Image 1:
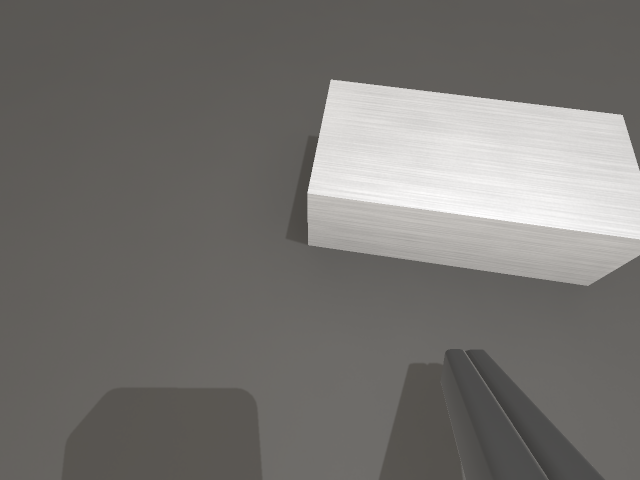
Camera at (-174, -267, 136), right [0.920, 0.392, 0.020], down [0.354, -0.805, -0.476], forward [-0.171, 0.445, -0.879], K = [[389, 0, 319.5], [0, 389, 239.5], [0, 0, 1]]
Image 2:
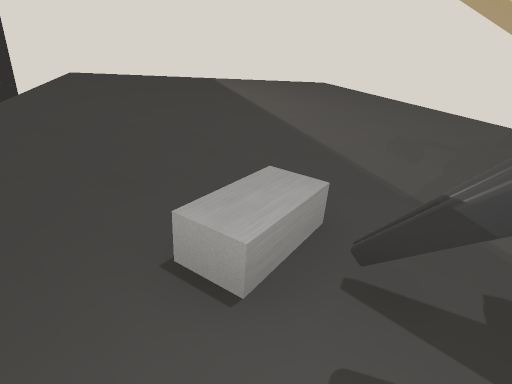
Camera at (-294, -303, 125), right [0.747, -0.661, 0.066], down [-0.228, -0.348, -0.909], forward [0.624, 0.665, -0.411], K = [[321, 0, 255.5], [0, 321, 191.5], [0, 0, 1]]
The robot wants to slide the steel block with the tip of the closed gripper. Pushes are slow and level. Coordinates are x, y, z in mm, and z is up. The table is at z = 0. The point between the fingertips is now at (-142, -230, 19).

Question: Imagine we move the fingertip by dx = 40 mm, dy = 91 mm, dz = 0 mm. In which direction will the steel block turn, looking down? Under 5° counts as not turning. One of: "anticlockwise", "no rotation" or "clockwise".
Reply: anticlockwise

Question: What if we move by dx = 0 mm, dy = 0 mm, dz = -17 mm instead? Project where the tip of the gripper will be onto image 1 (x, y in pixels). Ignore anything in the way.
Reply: (443, 374)

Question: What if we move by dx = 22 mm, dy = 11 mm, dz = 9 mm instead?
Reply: (558, 351)
